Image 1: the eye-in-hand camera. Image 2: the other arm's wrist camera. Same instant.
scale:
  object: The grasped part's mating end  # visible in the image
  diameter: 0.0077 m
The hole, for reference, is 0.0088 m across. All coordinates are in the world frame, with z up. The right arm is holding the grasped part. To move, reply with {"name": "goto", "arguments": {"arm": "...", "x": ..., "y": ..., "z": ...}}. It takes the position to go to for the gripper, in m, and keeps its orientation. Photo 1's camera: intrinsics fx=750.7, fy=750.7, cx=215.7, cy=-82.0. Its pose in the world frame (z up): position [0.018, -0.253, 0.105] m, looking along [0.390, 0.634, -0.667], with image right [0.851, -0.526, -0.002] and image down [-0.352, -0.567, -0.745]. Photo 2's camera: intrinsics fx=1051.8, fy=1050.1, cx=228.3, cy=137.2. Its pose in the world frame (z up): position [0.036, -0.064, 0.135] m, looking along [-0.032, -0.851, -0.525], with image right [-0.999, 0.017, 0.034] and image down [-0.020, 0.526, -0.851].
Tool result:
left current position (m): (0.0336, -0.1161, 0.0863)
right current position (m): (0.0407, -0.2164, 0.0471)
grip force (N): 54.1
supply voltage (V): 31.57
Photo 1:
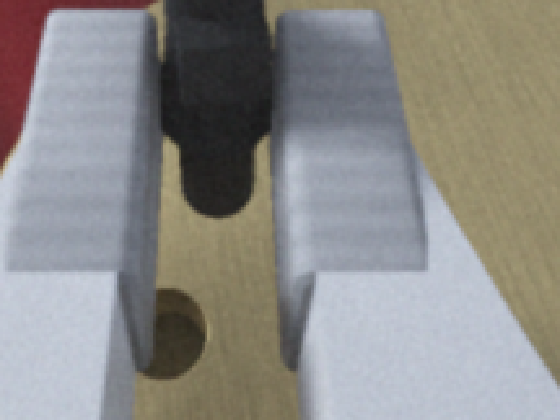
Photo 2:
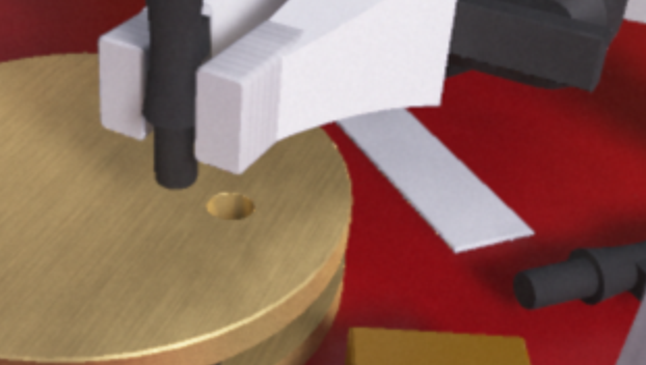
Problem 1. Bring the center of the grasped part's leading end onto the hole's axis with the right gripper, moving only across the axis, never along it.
{"name": "goto", "arguments": {"arm": "right", "x": 0.0305, "y": -0.2226, "z": 0.0471}}
